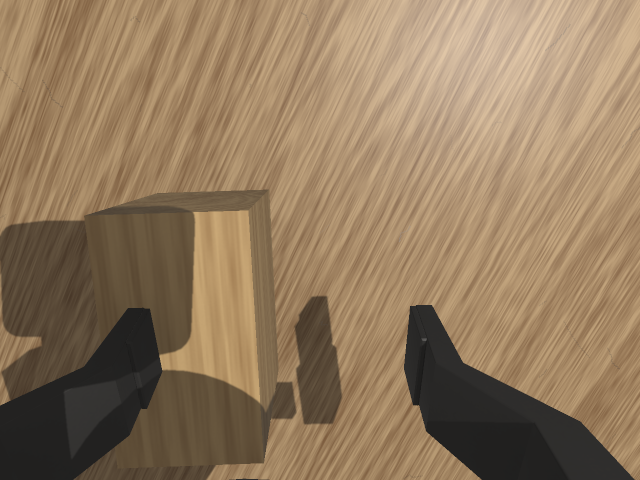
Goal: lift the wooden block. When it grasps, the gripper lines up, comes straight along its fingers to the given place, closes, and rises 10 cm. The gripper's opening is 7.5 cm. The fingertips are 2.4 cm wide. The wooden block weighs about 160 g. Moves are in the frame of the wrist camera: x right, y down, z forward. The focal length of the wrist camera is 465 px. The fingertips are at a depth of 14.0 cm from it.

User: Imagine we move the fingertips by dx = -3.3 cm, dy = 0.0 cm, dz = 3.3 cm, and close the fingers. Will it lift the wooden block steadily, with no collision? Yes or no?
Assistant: Yes
